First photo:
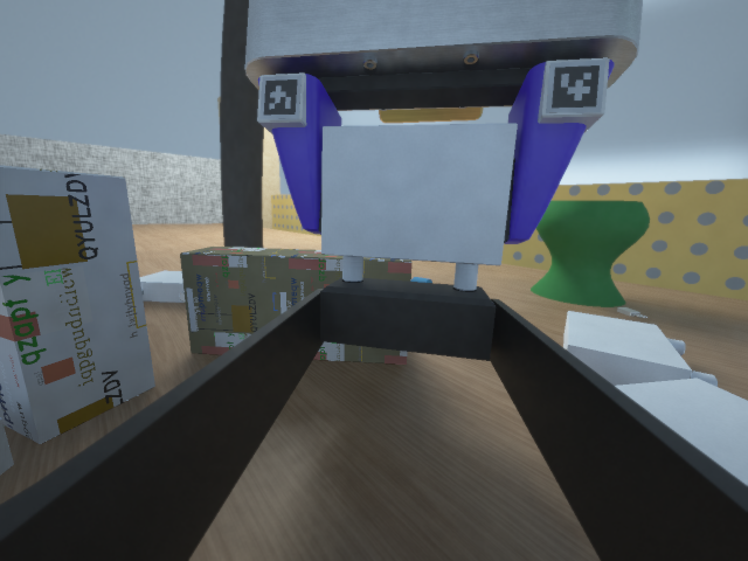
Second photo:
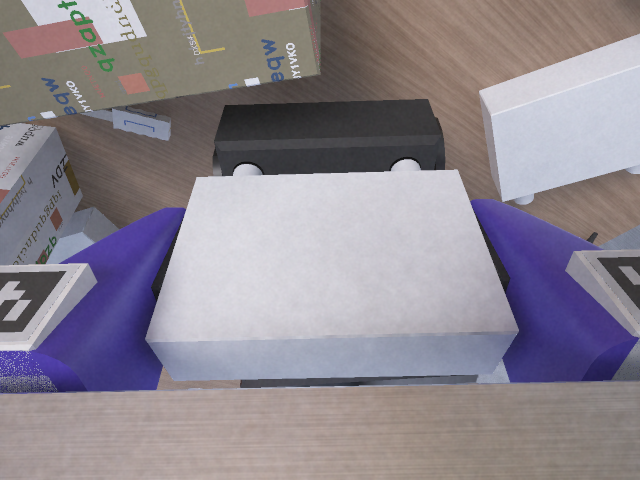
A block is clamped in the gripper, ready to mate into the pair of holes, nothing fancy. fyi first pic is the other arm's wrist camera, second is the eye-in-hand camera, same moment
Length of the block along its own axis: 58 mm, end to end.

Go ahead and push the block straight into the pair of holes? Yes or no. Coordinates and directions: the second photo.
Yes. It's lined up and straight, so slide it straight in.
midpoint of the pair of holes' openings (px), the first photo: (406, 284)
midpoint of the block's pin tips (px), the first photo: (406, 284)
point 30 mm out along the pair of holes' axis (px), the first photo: (411, 208)
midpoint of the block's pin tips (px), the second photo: (326, 172)
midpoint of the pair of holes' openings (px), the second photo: (326, 172)
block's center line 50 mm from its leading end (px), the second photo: (330, 324)
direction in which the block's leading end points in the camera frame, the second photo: [-0.01, -0.73, 0.69]
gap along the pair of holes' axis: 0.2 mm
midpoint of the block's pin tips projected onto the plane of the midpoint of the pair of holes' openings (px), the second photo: (326, 172)
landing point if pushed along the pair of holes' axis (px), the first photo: (406, 284)
